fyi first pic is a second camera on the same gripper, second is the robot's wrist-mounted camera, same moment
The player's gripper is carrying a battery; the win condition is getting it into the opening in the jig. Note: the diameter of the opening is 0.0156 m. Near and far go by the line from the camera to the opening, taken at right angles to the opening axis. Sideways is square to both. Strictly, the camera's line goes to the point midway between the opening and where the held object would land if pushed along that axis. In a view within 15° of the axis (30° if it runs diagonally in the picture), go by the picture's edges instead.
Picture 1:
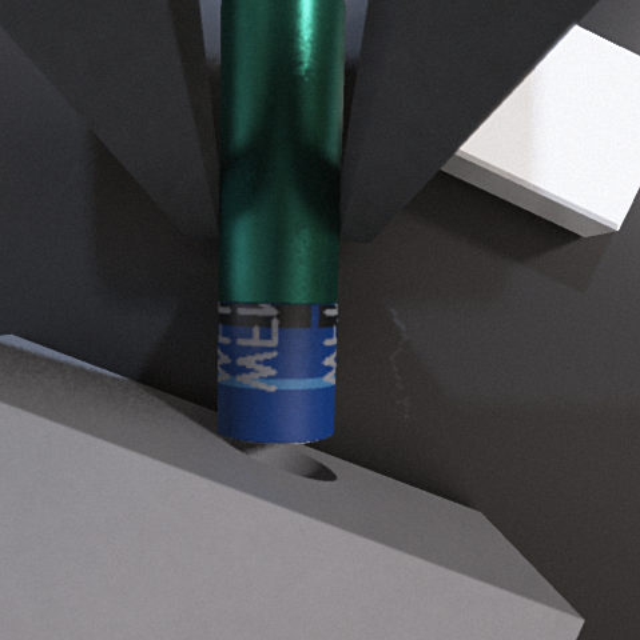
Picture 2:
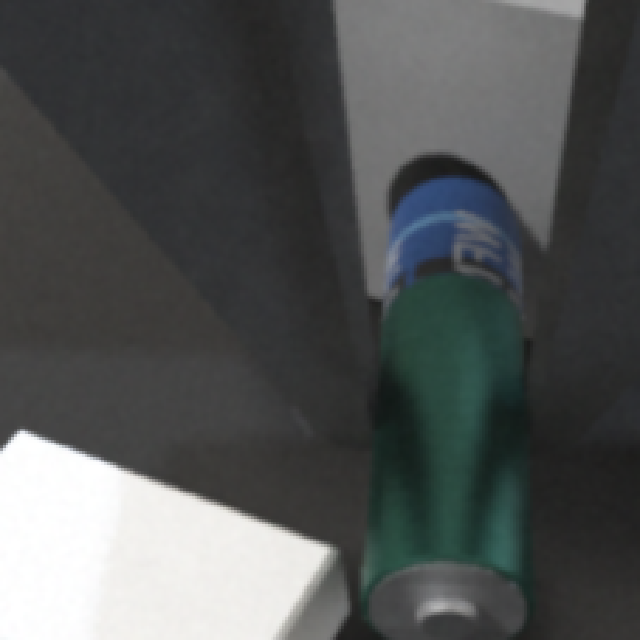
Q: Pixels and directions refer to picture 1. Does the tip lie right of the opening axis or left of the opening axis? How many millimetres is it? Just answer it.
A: Left, 1.2 mm
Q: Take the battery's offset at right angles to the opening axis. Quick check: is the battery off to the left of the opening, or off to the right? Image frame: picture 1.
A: It's off to the left.
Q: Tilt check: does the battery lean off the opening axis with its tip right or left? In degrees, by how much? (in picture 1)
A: Right, 20°
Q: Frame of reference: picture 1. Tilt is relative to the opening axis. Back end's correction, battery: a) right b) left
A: a
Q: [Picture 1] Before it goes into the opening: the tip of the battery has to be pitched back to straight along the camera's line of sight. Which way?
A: Toward the lens
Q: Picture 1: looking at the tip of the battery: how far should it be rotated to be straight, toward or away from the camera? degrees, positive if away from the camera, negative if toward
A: -3°
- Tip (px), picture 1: [275, 433]
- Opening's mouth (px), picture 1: [278, 454]
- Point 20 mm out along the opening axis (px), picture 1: [338, 302]
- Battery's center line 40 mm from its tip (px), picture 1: [281, 94]
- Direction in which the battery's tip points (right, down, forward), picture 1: [-0.02, 0.99, 0.13]
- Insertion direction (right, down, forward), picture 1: [-0.36, 0.93, 0.10]
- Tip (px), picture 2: [454, 236]
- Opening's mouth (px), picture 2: [451, 221]
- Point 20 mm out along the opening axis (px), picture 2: [381, 335]
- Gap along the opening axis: 2.4 mm
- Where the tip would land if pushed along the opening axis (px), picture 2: [462, 224]
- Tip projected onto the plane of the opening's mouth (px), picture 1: [268, 450]
